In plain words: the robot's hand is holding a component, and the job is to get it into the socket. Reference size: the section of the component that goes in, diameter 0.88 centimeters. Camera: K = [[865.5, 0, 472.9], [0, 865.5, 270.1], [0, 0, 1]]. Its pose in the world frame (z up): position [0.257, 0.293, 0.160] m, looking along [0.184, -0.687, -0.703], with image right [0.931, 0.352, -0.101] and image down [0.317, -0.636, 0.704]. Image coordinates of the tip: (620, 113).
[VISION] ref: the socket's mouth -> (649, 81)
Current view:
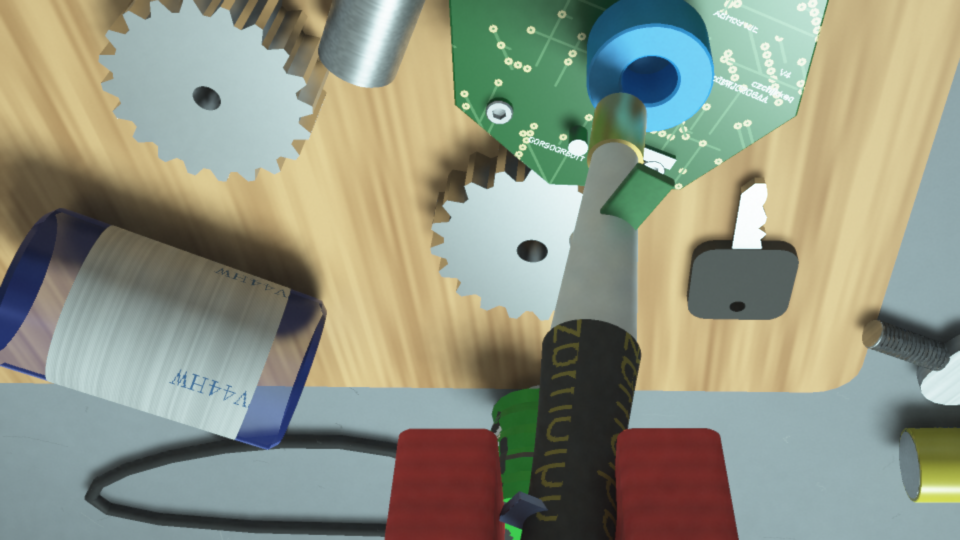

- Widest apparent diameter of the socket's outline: 57 px
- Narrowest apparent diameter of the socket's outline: 47 px
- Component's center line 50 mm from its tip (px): (592, 341)
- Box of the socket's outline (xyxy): [621, 57, 677, 105]
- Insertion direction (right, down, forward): [0.10, -0.70, 0.70]
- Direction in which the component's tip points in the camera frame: [0.19, -0.71, 0.68]
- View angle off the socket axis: 33°
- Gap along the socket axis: 4.6 mm
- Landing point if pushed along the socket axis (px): (620, 98)

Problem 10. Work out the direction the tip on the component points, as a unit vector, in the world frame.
[0.08, 0.05, -1.00]

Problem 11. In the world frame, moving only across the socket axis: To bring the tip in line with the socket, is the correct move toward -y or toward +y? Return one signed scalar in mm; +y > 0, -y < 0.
4.9

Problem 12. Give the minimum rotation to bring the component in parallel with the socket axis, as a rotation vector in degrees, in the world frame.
[-3, 4, 0]

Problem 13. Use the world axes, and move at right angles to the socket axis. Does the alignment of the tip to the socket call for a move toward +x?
Yes

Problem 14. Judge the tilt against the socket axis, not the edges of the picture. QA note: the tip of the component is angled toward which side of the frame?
Right

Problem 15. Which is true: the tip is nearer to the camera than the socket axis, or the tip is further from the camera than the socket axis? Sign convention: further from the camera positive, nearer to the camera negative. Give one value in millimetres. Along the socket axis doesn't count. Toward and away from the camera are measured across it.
2.8

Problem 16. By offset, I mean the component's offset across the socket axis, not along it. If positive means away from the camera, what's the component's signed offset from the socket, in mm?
+2.8 mm
